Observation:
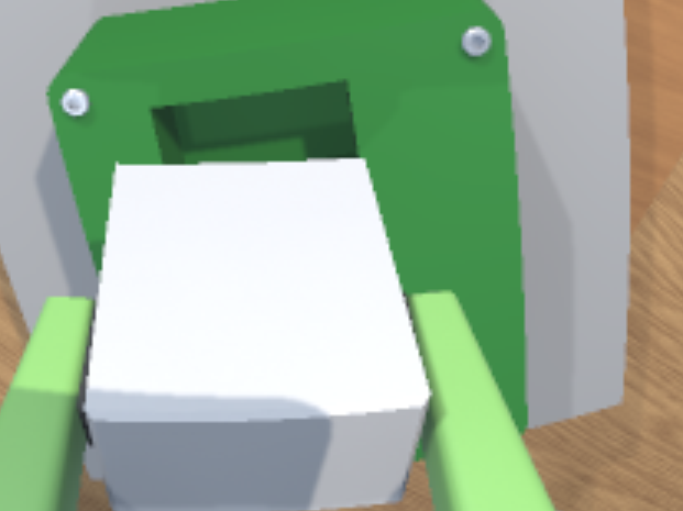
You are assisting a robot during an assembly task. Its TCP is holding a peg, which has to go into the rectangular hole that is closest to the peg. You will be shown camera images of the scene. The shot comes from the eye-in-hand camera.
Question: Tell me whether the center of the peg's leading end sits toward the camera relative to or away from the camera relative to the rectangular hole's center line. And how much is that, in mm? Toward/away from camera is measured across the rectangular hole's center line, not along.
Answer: 2.1 mm toward
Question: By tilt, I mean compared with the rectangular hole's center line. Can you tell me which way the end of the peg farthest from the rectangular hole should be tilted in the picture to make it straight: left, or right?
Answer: Left
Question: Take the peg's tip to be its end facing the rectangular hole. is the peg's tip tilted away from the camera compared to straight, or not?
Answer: no
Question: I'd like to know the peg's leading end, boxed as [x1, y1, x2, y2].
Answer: [123, 158, 356, 272]
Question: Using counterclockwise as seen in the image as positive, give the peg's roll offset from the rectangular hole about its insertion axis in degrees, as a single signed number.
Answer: -10
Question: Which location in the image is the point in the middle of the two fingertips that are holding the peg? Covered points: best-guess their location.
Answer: (251, 319)
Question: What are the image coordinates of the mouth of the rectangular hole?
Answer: (259, 156)
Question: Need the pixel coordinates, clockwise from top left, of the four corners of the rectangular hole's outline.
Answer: (149, 107), (347, 79), (365, 198), (177, 223)
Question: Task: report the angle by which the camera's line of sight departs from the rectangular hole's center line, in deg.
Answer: 27
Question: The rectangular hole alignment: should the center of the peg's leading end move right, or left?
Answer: right
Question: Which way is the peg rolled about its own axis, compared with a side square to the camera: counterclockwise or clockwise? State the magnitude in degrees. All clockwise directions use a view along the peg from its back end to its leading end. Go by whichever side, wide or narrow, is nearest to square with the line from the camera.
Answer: 2° clockwise
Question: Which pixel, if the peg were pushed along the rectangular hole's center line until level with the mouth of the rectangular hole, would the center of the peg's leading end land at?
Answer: (247, 145)
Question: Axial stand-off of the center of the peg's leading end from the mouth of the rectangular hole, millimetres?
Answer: 26.8 mm
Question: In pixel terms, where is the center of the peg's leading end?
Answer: (241, 221)
